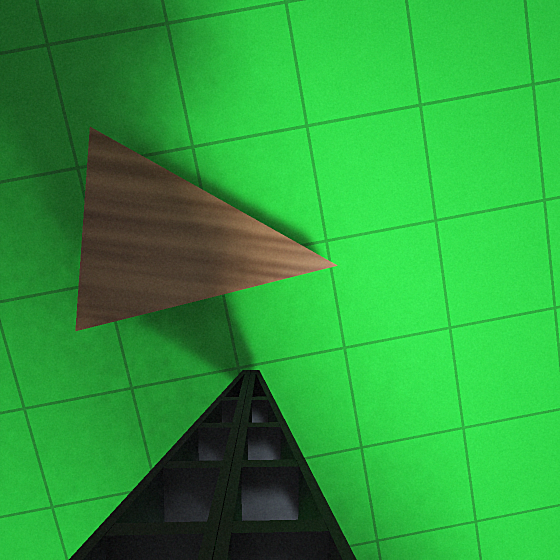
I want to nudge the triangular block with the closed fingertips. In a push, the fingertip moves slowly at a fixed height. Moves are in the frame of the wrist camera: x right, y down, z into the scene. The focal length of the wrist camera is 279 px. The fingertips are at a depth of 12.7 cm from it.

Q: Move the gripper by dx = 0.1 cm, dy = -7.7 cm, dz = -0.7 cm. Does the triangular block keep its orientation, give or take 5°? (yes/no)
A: no

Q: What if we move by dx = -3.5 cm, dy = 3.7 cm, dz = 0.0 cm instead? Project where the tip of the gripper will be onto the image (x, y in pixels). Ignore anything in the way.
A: (174, 464)
